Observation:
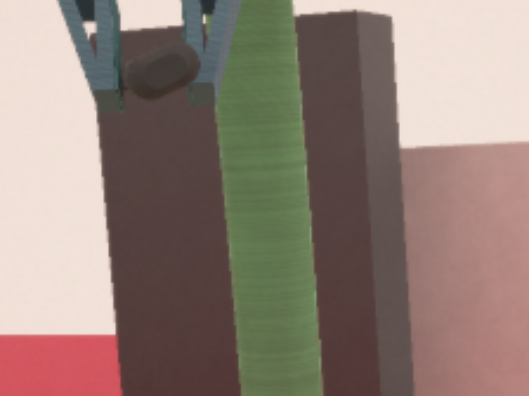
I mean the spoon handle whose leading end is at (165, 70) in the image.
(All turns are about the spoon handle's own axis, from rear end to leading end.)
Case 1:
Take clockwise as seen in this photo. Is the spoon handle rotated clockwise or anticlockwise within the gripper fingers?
anticlockwise
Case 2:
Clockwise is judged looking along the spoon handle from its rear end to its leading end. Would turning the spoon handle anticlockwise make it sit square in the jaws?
yes
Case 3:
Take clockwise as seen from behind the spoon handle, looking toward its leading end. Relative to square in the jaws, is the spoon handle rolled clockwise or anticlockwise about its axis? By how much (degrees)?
clockwise, 22 degrees
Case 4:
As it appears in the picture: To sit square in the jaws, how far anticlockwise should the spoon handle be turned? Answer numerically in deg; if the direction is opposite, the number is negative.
-22
